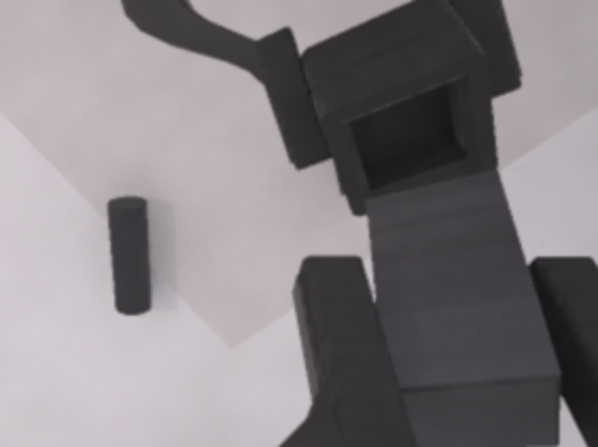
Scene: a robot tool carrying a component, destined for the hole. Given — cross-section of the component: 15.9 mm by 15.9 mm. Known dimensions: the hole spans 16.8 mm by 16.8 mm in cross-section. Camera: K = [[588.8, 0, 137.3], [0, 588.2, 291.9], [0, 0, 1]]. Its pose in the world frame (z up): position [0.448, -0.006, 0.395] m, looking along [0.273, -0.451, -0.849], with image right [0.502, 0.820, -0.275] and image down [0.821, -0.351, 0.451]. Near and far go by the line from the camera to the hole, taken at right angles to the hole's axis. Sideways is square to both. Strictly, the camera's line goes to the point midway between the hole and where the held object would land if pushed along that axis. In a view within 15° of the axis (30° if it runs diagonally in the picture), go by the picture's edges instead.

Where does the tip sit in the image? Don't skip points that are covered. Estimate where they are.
(436, 223)
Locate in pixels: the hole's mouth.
(411, 145)
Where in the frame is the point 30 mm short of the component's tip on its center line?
(473, 416)
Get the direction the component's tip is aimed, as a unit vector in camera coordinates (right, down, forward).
[0.17, -0.78, 0.60]
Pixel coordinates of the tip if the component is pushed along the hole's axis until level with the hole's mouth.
(393, 126)
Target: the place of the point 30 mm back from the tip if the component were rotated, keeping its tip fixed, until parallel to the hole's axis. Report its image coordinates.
(518, 412)
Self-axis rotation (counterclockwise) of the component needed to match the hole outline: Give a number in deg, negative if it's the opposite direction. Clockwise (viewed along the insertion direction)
1
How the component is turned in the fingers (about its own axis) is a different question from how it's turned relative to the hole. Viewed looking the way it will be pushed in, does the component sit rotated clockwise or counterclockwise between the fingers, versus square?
counterclockwise
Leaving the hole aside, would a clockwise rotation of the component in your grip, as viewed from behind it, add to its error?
No
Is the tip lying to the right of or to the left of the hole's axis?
Left
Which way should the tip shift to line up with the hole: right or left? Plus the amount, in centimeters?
Right, 0.13 cm
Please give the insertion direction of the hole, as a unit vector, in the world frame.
[-0.42, 0.00, -0.91]
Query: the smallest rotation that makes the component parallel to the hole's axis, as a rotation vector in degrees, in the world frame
[-7, 1, 3]
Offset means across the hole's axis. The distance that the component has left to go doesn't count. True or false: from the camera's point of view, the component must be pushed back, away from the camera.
True
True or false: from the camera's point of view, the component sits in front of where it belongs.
True
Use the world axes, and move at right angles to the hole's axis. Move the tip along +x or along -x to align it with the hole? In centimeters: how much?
+x, 0.49 cm
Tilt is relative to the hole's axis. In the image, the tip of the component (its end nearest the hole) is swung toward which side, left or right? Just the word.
right
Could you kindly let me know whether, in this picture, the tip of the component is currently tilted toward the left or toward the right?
The tip is tilted toward the right.
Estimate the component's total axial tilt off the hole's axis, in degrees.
8°
